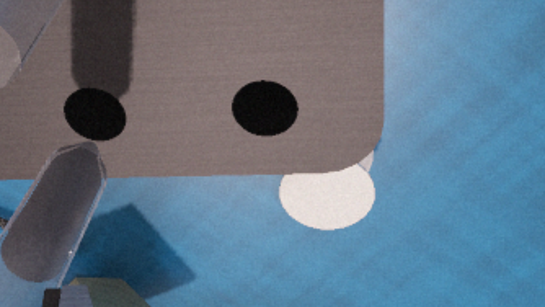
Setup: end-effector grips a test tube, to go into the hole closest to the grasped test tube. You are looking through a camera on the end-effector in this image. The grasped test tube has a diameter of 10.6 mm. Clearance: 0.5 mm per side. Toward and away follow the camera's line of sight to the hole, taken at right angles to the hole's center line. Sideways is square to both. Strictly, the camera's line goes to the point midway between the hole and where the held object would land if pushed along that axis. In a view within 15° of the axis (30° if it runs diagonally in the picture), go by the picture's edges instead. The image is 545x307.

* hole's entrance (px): [95, 115]
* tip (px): [90, 147]
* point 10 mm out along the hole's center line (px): [80, 147]
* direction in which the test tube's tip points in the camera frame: [0.12, -0.48, 0.87]
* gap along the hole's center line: 7.5 mm
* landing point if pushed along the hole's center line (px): [100, 123]
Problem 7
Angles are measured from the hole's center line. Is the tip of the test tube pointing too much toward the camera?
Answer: No
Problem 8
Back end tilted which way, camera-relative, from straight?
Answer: Toward the camera.
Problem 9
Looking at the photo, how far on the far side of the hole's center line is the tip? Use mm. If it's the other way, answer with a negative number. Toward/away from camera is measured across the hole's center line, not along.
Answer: 1.3
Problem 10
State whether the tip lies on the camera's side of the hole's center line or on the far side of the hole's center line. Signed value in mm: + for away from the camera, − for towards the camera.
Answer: 1.3
